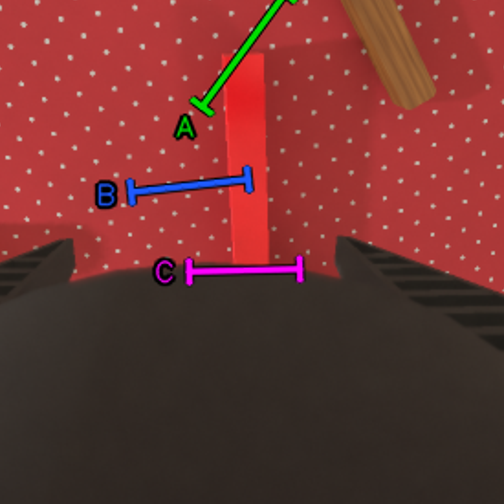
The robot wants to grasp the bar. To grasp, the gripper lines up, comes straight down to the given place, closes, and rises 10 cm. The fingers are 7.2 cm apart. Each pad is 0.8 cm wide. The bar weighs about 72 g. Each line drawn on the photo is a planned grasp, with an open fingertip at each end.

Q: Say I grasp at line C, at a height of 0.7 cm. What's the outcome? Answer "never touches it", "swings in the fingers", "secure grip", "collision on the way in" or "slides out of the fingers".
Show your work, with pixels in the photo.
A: Open fingertips: (189, 271) and (299, 269)
Way in: clear.
The fingers overlap it by 2.1 cm from their tips.
Width at the pads: 1.9 cm
Once gripped, the pads press on it head-on.
Weight: about 72 g
Center of mass: (246, 181), 6.4 cm horizontally from the middle of where it's gripped
The pads can hold that.
Answer: secure grip
